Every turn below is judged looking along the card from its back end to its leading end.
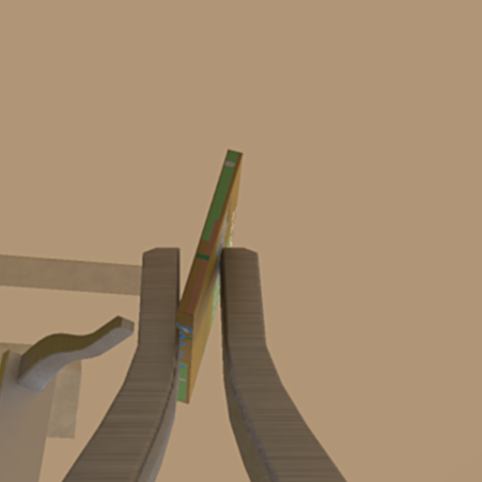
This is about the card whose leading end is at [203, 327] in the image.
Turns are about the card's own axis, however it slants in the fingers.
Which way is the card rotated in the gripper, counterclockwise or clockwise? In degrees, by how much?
Clockwise, 16 deg

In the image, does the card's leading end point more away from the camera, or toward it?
Away
